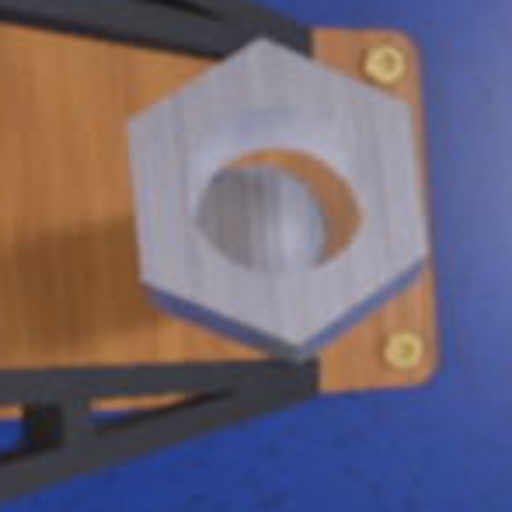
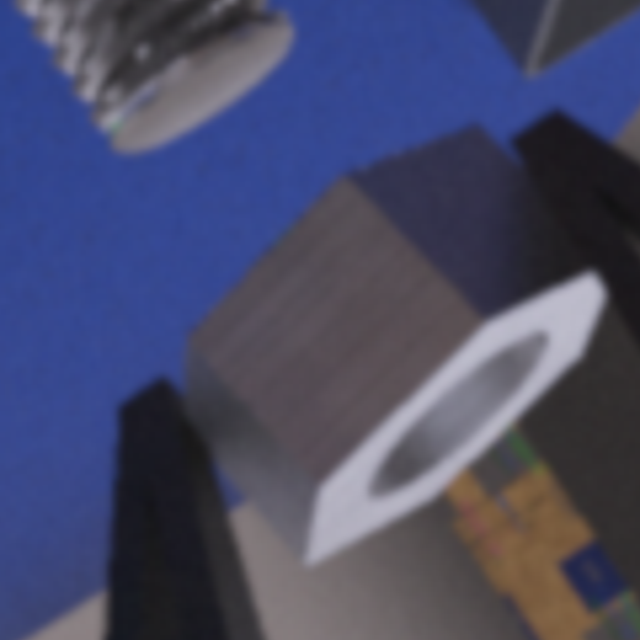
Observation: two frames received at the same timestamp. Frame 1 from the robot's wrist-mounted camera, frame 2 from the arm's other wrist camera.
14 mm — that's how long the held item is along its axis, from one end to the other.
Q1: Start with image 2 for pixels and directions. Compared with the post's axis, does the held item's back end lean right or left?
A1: Right

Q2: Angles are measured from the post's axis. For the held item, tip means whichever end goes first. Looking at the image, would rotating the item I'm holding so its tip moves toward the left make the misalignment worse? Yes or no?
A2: Yes

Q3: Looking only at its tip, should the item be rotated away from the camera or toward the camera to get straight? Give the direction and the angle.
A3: Toward the camera, 9.7°

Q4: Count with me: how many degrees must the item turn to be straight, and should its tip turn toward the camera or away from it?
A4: 9.7 degrees, toward the camera.

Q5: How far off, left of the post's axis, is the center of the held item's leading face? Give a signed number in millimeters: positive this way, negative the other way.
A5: 0.1

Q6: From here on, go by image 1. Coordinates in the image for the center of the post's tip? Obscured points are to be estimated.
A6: (257, 233)

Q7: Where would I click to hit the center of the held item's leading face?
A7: (279, 224)

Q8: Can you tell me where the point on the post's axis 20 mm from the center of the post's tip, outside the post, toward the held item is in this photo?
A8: (286, 220)

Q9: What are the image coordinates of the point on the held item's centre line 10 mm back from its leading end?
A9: (279, 199)

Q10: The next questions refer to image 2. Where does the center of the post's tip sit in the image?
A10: (205, 93)

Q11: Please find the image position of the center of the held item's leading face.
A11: (324, 273)

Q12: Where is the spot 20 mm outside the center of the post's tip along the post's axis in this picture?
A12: (363, 329)

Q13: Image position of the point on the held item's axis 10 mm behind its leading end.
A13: (422, 377)

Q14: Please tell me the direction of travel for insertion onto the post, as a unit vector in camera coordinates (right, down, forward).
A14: [-0.52, -0.82, 0.24]

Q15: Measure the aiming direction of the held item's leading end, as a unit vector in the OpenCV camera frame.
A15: [-0.61, -0.68, 0.41]

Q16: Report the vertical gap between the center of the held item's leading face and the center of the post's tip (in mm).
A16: 15.3 mm

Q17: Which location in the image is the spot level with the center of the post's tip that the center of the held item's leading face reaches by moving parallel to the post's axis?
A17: (204, 94)

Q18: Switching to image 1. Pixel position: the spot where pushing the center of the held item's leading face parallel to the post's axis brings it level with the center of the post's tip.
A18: (257, 234)
